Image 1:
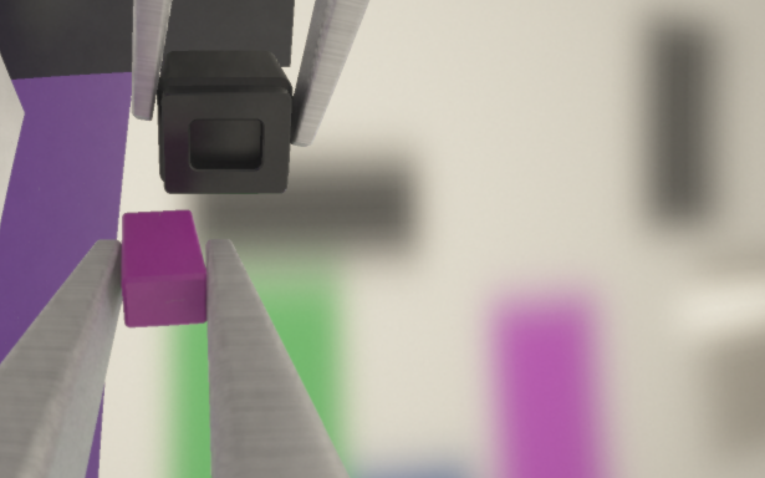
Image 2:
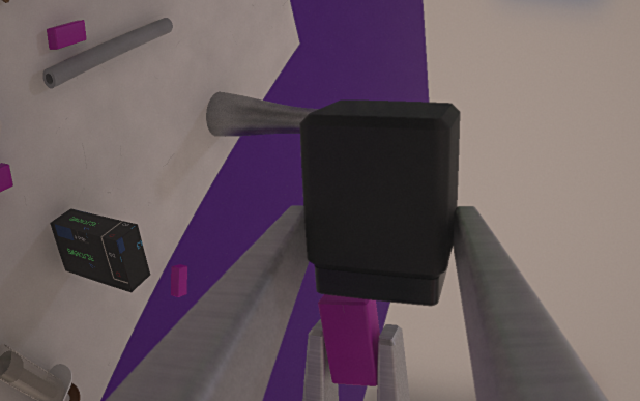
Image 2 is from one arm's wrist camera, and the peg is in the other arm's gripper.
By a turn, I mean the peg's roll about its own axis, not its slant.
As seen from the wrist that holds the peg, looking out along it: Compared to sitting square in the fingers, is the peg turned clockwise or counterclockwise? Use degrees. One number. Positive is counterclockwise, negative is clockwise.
0
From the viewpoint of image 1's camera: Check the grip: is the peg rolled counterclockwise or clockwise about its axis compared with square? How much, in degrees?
0°
